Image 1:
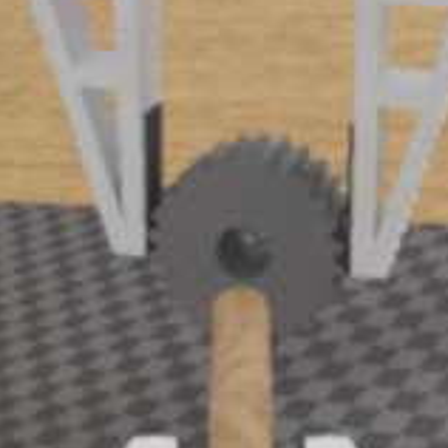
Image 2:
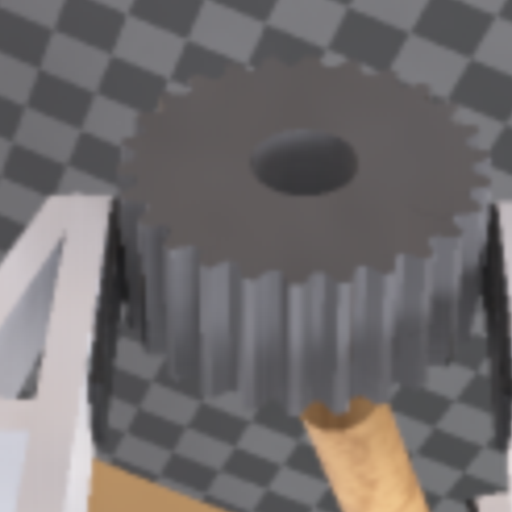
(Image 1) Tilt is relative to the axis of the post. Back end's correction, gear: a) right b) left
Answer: b
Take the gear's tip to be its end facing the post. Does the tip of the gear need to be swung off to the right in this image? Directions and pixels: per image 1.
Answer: Yes.
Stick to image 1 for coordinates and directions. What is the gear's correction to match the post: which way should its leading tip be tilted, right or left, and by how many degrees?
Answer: Right, 14 degrees
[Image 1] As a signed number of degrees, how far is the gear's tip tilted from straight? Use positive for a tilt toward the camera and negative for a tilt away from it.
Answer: +11°
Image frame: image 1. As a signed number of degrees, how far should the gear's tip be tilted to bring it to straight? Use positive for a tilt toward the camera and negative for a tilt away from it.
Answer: -11°
